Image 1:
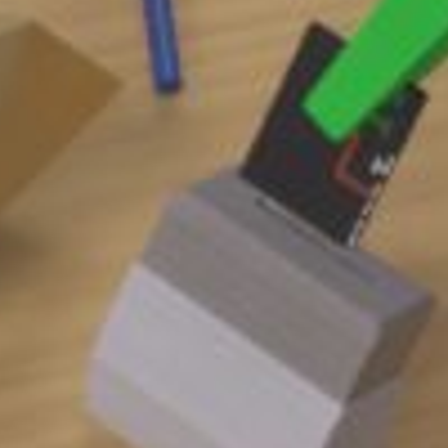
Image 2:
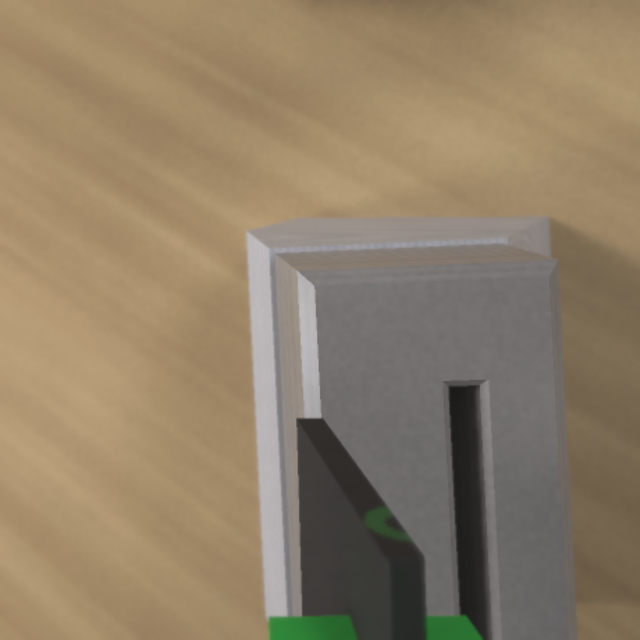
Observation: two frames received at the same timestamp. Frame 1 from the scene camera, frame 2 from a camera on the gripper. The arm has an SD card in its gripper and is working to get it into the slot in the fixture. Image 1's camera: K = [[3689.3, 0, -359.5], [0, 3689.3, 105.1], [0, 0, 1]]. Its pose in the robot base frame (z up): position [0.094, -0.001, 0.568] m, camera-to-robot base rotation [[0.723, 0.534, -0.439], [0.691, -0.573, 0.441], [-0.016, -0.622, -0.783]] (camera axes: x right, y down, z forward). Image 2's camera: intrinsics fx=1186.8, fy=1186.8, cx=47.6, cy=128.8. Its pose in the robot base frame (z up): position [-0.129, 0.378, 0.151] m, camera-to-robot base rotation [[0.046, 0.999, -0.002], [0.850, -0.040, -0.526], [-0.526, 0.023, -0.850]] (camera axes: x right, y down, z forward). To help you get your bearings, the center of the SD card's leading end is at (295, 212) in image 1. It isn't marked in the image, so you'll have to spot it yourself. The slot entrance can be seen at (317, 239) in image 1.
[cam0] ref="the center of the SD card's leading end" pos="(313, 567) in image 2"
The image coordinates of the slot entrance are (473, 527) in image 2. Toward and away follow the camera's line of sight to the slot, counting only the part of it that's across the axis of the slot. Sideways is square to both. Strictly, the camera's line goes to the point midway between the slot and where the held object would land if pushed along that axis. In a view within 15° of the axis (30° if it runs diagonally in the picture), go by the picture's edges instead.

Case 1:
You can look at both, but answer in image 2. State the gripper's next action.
Shift the SD card 15.5 mm right. Then push it straight in.
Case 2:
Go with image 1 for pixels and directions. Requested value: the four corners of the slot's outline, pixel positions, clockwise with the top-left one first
(257, 202), (264, 199), (377, 275), (370, 279)
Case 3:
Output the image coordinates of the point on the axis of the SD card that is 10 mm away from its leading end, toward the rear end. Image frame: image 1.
(318, 164)
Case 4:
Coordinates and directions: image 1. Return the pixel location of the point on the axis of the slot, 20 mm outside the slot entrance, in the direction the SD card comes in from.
(363, 146)
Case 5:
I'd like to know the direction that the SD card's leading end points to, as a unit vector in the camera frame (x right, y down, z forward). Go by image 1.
[-0.31, 0.82, 0.48]
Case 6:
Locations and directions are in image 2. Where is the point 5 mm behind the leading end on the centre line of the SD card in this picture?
(324, 591)
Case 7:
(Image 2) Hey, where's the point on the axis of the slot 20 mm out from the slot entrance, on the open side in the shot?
(558, 622)
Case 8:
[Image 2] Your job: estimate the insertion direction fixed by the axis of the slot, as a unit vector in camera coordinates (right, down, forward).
[0.06, 0.00, 1.00]
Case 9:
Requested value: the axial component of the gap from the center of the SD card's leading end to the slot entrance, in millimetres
9.8 mm
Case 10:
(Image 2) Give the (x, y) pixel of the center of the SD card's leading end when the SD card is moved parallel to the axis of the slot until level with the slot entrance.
(295, 526)
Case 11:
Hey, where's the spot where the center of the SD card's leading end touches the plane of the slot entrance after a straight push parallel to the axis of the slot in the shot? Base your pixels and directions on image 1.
(272, 258)
